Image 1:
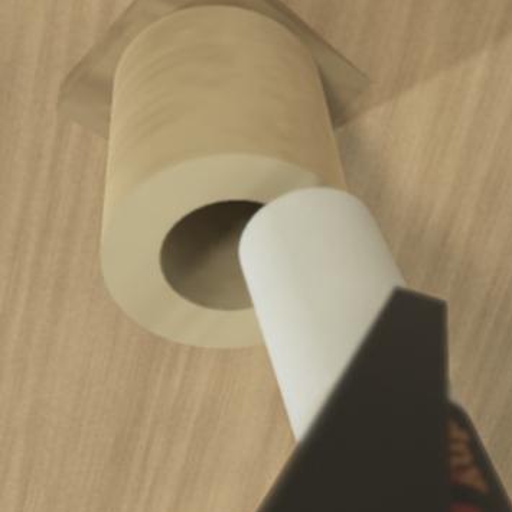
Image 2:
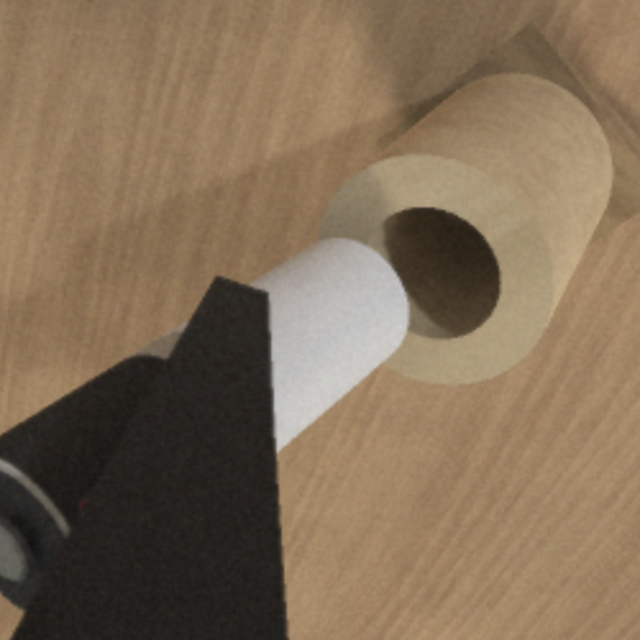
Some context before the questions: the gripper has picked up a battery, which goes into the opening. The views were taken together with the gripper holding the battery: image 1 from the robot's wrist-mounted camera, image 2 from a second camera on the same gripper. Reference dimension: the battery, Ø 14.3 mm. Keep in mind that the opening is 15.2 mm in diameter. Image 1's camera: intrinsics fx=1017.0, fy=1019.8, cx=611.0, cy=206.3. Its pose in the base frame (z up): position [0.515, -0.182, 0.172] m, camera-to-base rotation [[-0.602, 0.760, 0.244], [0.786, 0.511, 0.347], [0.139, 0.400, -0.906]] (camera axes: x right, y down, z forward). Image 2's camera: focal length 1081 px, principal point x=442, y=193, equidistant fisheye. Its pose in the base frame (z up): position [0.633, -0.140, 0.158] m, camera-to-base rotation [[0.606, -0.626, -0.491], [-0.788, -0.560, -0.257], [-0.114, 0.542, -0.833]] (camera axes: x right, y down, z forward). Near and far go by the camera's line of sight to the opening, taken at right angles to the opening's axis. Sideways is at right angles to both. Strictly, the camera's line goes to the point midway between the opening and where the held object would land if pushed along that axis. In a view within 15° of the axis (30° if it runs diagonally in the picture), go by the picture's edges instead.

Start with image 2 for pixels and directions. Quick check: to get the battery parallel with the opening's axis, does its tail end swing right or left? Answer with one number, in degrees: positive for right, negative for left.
+7
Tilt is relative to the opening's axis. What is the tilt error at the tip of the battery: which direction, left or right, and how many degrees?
Right, 7°
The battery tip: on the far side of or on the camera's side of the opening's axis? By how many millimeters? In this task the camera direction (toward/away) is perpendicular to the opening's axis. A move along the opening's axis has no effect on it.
Far side, 7.0 mm
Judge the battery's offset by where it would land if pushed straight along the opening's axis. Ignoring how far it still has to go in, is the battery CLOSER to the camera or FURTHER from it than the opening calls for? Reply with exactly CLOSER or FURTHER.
FURTHER
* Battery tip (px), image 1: x=308, y=241
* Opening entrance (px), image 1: x=235, y=257
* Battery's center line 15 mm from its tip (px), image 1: x=344, y=332
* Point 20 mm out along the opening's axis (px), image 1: x=246, y=384
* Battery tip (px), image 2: x=350, y=300
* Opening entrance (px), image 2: x=431, y=274
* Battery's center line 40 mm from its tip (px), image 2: x=99, y=481
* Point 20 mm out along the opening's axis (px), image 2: x=360, y=362
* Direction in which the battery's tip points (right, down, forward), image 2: [0.42, -0.28, 0.86]
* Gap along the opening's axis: 3.4 mm
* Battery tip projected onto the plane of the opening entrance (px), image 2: x=362, y=288
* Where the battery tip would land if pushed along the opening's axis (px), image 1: x=305, y=222
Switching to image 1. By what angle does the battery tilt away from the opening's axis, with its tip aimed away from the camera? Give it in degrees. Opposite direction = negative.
-2
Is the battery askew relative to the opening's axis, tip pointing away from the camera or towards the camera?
Towards
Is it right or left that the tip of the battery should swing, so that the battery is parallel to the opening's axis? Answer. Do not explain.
Right
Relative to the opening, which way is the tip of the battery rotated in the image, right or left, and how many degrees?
Left, 7 degrees
